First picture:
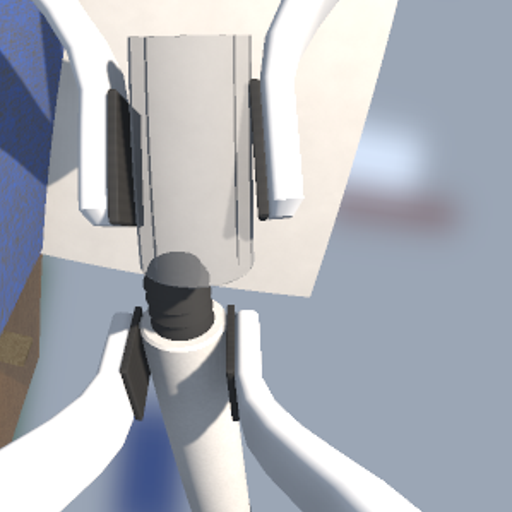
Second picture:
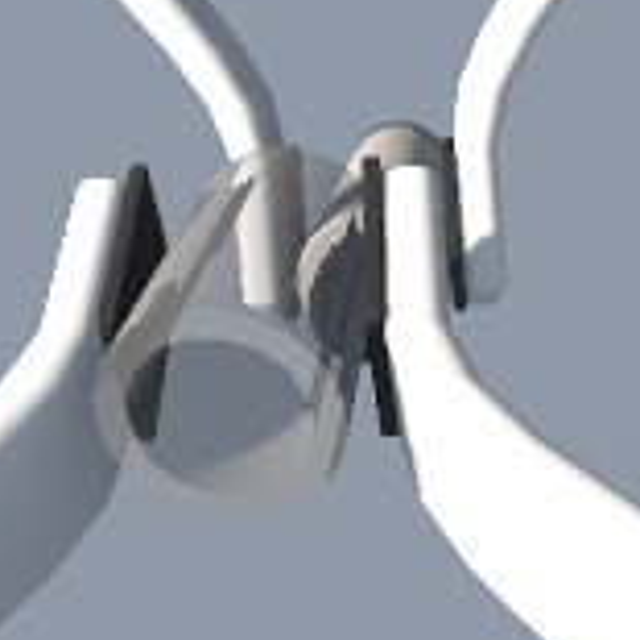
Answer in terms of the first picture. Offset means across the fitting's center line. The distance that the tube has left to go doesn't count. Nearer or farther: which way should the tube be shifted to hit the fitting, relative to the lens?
Farther

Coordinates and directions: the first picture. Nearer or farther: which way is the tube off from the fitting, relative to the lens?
Nearer

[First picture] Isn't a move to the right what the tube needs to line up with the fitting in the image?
No

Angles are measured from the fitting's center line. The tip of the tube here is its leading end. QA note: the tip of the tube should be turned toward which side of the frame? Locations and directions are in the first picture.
Right

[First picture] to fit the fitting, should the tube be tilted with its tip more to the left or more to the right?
right

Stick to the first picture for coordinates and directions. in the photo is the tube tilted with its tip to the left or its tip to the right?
left

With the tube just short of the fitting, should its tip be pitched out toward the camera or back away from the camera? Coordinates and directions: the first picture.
Back away from the camera

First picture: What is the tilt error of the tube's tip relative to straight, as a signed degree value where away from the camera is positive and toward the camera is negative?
-10.6°

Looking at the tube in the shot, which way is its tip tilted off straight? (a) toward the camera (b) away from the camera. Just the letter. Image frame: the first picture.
a
